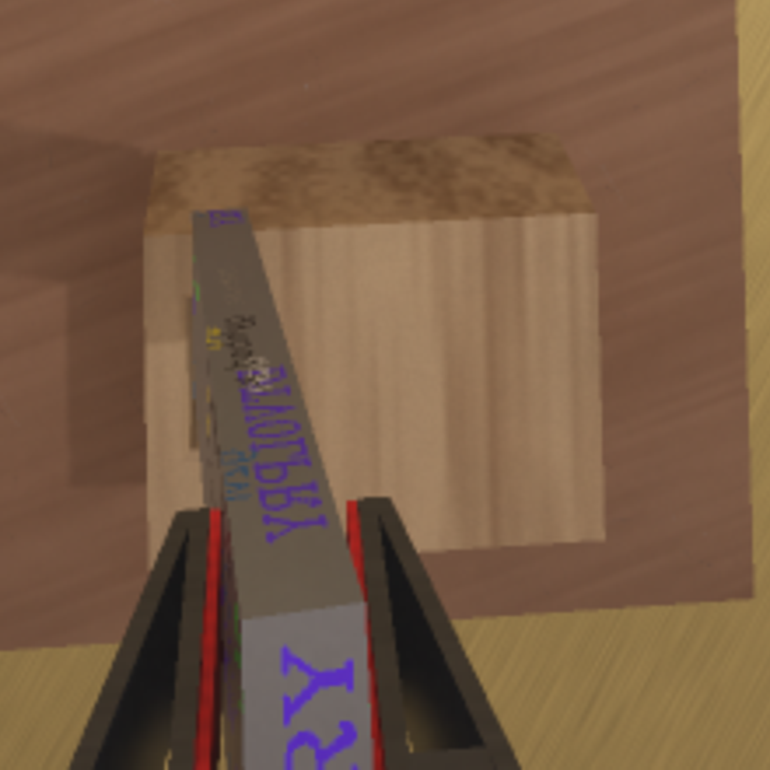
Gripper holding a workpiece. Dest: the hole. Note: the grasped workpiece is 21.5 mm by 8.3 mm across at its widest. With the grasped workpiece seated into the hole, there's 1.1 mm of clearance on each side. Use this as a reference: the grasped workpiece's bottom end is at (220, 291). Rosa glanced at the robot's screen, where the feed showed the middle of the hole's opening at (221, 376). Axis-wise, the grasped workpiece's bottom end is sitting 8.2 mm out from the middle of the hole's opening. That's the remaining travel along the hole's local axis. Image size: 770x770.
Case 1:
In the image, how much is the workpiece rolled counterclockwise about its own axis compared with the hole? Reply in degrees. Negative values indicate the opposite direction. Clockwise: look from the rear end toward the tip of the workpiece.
0.0

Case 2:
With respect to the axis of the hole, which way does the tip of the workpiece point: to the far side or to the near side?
far side

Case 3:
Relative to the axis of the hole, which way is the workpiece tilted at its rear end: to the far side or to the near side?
near side

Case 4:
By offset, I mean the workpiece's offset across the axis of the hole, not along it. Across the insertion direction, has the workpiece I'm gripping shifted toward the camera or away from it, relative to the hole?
It has shifted toward the camera.

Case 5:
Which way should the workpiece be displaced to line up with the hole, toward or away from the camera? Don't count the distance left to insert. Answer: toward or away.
away

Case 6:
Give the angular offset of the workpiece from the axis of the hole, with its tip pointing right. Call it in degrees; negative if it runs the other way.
-4.3
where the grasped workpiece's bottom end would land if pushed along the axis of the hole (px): (222, 256)
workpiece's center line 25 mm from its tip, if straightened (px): (212, 422)
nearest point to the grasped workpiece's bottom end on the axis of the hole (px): (219, 417)
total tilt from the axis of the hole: 18.3°
